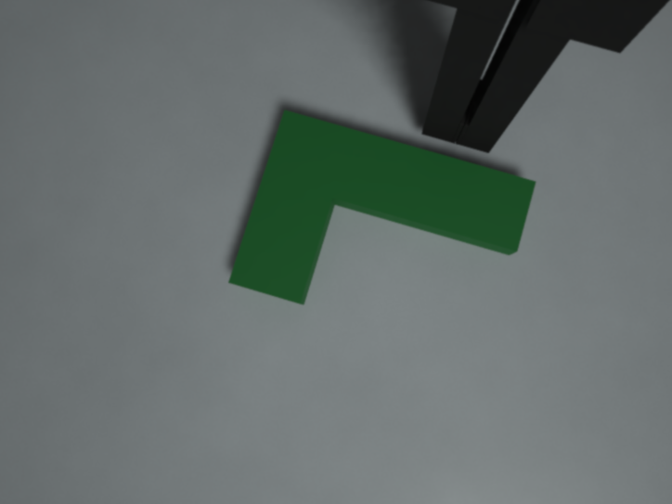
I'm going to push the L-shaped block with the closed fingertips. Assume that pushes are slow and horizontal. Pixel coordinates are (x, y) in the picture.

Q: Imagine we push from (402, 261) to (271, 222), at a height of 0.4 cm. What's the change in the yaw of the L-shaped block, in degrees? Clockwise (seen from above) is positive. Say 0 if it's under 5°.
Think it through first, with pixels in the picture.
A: In the picture, it goes mostly left.
The center of mass is at (364, 200).
The push's line passes below the center of mass.
Pushing left, below the center of mass, turns it clockwise.
Answer: 13
